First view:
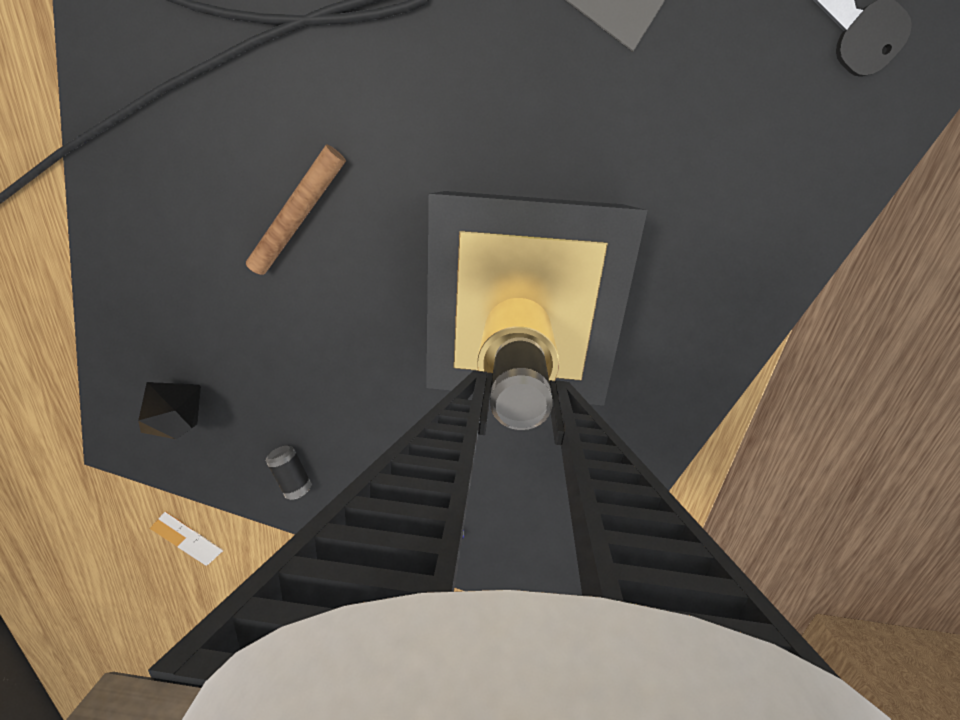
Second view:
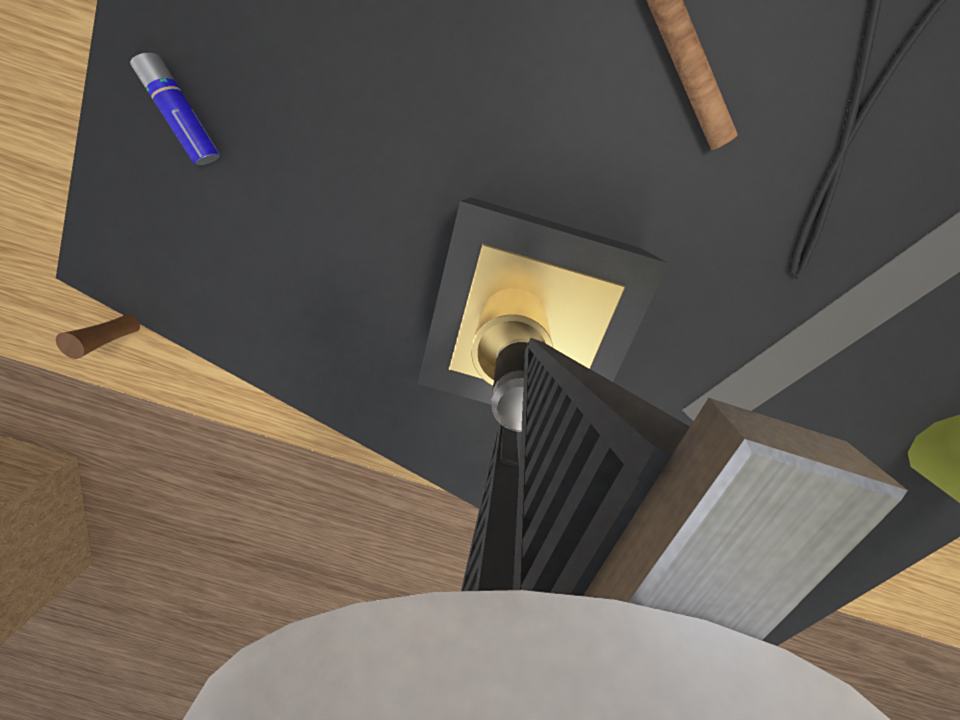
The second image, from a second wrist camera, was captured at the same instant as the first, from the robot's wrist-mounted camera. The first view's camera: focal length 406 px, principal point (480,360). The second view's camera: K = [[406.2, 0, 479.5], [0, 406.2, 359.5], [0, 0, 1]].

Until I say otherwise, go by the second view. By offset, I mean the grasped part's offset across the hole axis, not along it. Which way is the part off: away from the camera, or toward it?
away
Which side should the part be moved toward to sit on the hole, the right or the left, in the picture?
left
